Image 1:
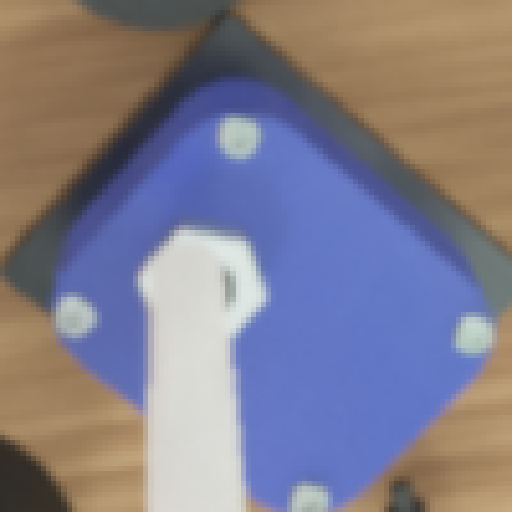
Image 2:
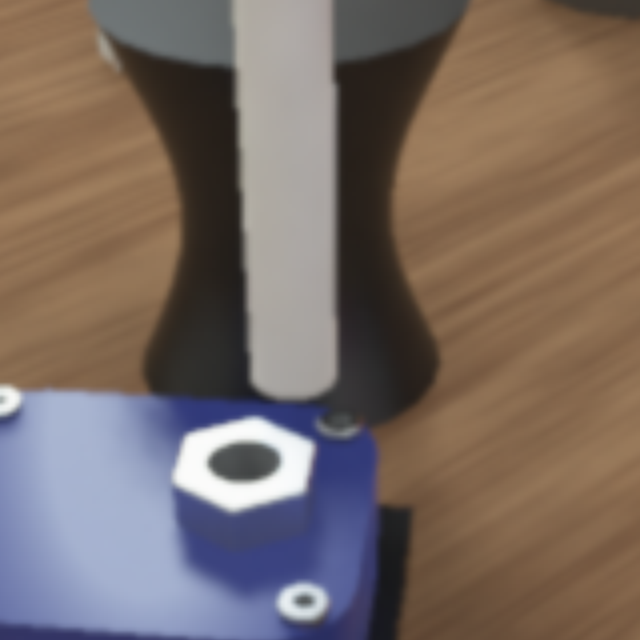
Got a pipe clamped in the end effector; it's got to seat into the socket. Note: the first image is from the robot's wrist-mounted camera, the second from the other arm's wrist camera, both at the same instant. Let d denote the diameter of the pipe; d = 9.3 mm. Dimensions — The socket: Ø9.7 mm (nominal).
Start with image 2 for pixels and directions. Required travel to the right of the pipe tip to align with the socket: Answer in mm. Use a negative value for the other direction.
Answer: -6.1
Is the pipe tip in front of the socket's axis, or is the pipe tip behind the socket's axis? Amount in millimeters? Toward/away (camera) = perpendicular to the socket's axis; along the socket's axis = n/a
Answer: 5.8 mm in front
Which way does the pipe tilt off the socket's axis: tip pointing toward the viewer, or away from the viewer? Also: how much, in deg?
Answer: 0.2° away
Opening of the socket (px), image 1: [202, 289]
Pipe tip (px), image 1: [187, 273]
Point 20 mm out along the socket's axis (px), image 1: [204, 344]
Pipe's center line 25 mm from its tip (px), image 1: [190, 347]
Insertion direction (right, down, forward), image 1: [-0.02, -0.31, 0.95]
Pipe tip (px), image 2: [293, 375]
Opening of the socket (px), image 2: [244, 461]
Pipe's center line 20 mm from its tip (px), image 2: [289, 211]
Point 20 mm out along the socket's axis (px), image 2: [236, 317]
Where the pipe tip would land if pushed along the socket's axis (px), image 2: [296, 488]
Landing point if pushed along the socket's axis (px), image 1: [186, 234]
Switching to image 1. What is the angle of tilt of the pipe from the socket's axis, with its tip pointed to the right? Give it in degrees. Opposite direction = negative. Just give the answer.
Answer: -0.1
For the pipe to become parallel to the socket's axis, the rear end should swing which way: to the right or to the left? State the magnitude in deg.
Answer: 0.1° left
